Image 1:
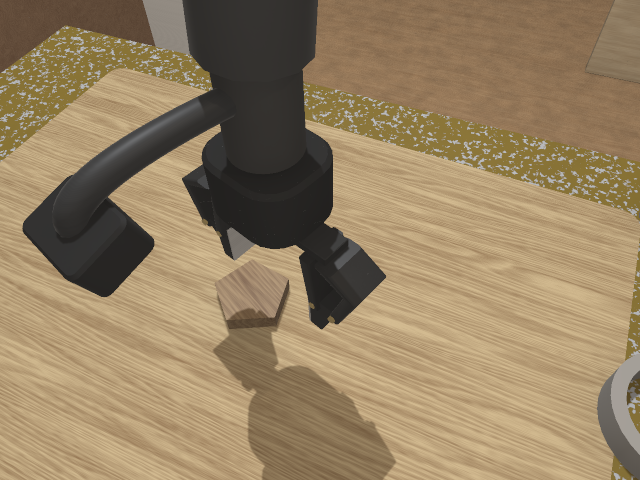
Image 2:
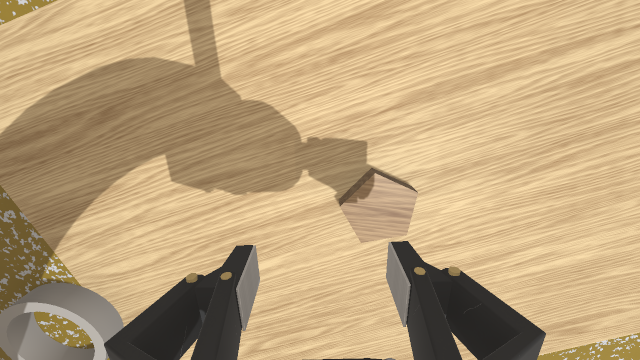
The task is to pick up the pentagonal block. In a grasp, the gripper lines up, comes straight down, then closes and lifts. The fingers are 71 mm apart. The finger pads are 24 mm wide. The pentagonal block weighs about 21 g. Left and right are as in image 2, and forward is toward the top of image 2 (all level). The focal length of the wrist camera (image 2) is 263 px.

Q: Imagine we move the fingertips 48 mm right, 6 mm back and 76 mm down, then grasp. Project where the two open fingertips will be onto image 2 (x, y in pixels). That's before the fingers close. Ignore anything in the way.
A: (335, 211) and (421, 209)

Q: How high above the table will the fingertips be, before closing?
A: 5 mm

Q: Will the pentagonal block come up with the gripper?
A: Yes.

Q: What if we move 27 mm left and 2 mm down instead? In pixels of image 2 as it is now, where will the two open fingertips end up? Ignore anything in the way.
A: (211, 261) and (338, 258)

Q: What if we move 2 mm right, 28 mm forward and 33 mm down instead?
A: (268, 192) and (380, 189)

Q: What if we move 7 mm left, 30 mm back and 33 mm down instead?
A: (261, 269) and (361, 267)

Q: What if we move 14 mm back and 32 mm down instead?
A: (269, 250) and (373, 247)

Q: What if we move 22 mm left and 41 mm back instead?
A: (227, 320) and (344, 317)

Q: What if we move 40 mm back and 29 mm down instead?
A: (271, 285) and (372, 282)

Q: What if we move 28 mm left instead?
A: (207, 263) and (336, 260)

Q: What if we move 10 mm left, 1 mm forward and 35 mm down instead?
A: (254, 228) and (360, 225)
